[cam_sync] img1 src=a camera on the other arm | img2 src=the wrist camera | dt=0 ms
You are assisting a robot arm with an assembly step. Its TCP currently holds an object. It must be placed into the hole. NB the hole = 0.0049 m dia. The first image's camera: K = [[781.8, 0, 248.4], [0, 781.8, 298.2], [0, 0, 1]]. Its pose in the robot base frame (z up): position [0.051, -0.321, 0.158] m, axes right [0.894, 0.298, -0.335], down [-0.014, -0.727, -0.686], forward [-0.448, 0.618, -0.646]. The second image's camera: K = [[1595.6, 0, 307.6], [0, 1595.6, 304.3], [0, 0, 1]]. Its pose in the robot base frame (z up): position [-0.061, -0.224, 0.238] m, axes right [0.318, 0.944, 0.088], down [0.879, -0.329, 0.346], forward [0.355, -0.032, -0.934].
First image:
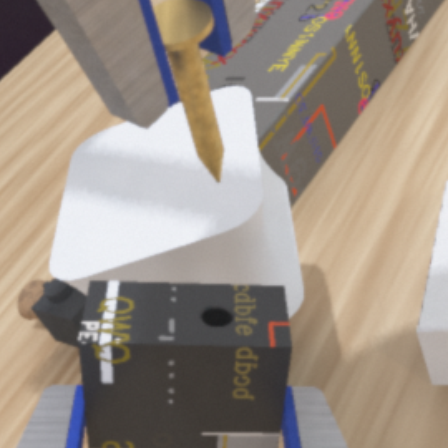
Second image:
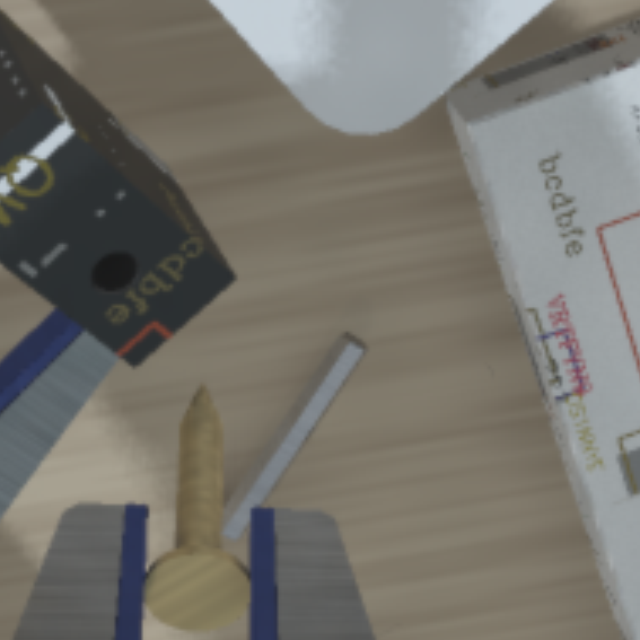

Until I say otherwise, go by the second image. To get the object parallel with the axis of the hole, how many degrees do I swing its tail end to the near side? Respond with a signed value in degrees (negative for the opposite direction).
-9
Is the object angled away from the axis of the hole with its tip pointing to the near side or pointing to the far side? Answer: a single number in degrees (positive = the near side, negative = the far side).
-9
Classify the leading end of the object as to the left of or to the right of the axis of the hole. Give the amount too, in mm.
2.3 mm right
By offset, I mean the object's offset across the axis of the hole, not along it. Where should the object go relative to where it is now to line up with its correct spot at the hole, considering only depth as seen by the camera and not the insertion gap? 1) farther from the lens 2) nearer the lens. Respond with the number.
1
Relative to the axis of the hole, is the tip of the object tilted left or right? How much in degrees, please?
18° right
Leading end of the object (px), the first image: [218, 181]
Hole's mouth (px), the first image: [216, 315]
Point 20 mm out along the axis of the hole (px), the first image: [222, 210]
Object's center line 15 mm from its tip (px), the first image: [196, 100]
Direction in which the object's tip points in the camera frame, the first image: [0.16, 0.57, 0.80]
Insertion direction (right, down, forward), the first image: [-0.07, 0.77, 0.63]
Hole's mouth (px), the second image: [115, 273]
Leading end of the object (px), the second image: [202, 386]
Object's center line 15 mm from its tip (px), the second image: [199, 493]
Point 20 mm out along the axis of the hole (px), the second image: [175, 387]
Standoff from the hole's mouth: 23.3 mm
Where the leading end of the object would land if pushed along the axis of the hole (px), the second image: [129, 253]
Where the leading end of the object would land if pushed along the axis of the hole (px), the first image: [212, 305]
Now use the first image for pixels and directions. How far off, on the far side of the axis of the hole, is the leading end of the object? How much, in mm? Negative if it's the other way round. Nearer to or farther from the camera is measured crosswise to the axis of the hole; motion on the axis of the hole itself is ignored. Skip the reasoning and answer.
+2.6
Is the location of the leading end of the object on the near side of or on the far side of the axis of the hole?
Far side
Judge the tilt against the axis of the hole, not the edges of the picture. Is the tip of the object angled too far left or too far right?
Too far right
